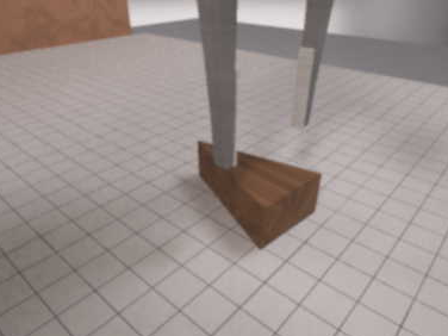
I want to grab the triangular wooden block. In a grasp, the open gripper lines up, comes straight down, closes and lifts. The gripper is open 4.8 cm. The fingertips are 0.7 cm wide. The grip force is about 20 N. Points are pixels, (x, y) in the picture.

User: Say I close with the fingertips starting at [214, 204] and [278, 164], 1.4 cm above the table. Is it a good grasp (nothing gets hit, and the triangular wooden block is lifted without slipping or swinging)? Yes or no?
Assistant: Yes
